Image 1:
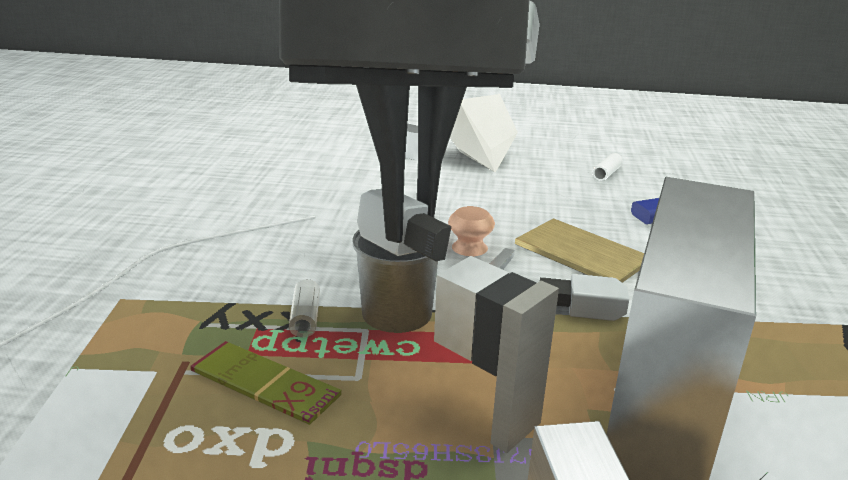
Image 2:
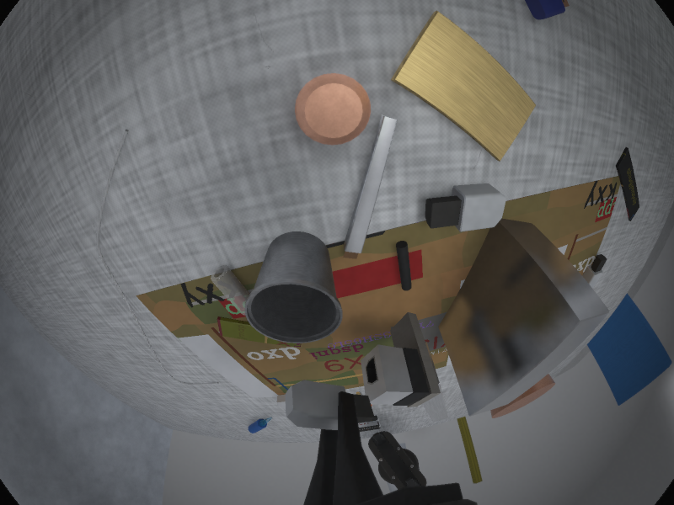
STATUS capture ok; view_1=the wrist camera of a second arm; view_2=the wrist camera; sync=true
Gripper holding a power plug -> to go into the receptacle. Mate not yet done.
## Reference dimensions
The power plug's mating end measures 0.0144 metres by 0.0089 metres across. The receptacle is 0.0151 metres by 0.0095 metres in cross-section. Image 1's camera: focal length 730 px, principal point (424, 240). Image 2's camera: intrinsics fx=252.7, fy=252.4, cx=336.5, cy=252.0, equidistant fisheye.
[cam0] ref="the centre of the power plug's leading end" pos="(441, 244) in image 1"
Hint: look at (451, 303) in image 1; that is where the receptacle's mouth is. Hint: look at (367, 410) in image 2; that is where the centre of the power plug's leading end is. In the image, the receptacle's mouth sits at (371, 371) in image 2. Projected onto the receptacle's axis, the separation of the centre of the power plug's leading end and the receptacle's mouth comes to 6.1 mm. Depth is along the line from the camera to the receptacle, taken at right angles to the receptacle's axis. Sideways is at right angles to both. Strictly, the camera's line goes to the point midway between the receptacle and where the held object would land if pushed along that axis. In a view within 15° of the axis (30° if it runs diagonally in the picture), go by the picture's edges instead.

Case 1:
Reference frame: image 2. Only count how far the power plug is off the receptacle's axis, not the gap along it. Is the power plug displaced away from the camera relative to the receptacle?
No

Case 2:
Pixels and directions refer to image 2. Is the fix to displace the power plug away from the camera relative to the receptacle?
Yes

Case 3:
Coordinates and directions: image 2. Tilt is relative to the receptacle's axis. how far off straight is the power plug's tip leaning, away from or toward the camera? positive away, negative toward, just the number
+4°

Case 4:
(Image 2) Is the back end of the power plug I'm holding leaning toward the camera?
Yes.

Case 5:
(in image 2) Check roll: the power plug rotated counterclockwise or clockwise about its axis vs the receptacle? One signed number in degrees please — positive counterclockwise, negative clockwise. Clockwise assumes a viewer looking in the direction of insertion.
12

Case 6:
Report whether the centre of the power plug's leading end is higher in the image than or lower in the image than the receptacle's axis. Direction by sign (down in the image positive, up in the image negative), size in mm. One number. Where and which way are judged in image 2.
23.2

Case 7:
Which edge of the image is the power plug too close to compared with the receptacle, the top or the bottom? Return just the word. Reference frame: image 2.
bottom

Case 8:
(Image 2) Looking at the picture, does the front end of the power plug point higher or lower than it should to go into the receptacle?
lower

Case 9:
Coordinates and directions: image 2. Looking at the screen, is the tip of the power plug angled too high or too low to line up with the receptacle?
Too low
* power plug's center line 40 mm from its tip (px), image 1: (374, 211)
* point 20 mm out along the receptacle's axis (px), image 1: (414, 285)
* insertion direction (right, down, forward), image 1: [0.75, 0.33, -0.58]
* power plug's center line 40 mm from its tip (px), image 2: (298, 402)
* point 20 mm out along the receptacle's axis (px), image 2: (341, 367)
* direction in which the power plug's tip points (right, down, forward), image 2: [0.87, 0.35, 0.34]
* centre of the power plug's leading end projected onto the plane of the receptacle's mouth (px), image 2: (376, 410)
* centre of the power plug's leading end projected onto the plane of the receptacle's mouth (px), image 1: (453, 249)

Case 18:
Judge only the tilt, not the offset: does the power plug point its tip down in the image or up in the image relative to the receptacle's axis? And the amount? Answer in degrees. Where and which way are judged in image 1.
down, 2°

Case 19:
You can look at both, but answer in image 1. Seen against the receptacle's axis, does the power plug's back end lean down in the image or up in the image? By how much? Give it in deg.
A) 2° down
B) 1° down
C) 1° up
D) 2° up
D

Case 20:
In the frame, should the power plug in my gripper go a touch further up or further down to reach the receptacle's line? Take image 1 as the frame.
down

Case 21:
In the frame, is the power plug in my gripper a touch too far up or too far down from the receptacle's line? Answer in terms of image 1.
up
